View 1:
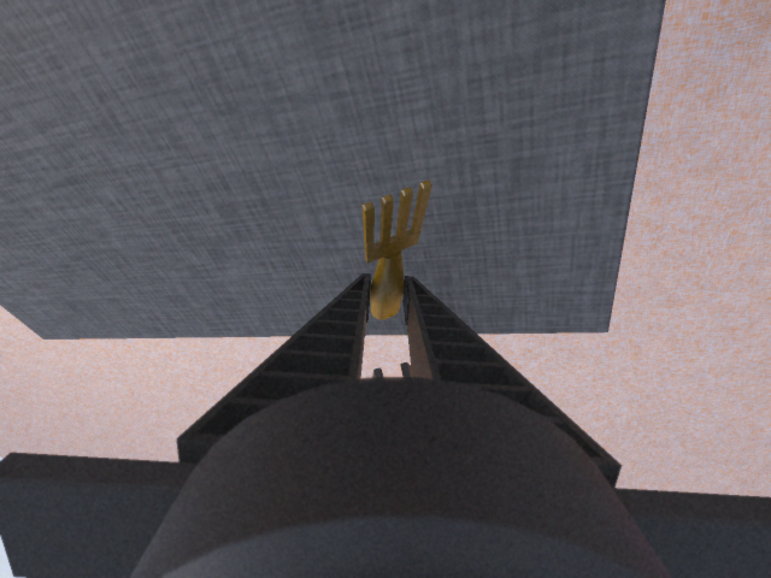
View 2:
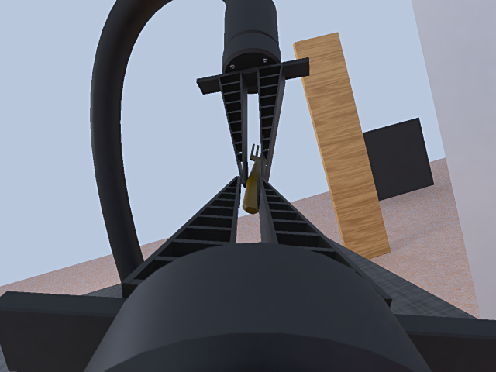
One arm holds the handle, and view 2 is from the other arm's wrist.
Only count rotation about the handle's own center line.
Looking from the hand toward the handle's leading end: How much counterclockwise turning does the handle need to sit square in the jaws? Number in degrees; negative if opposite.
-26

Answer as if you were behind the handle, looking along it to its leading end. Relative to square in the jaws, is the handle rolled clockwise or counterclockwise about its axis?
Counterclockwise

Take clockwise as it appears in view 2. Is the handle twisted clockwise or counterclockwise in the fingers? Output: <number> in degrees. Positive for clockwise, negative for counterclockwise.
26

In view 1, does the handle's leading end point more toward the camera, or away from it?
Away
